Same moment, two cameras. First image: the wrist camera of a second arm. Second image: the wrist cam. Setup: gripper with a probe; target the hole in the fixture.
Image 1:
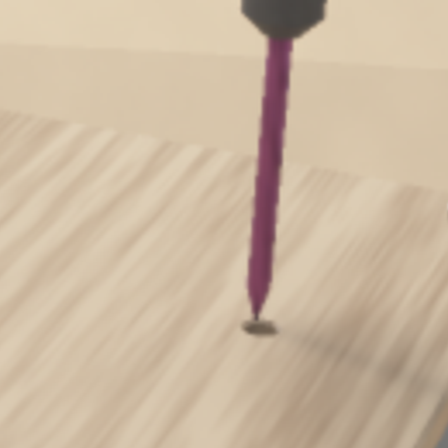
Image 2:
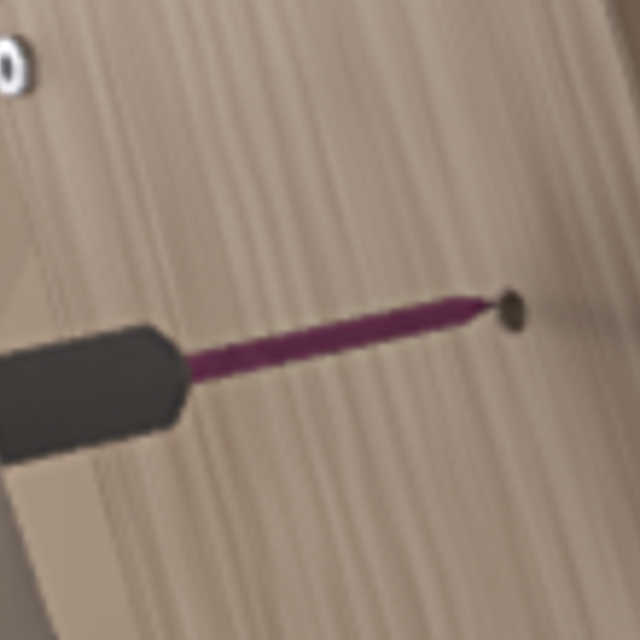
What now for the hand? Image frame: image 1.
Shift the probe 0.9 mm towards the camera. Then push it straight in.
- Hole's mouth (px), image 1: [261, 327]
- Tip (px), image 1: [255, 320]
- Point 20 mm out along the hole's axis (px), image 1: [283, 71]
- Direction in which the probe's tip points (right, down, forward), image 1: [-0.10, 0.89, 0.45]
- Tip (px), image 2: [497, 302]
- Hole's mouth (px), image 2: [510, 312]
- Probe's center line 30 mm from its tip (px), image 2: [59, 398]
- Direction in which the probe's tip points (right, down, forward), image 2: [0.88, -0.15, 0.46]
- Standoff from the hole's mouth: 0.2 mm
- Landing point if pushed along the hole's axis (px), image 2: [499, 301]
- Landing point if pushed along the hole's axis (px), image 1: [255, 322]
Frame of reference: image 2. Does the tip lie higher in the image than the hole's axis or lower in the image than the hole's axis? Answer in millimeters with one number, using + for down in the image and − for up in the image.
-0.7
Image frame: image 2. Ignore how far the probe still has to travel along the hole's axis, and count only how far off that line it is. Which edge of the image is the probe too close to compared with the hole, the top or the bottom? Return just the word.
top
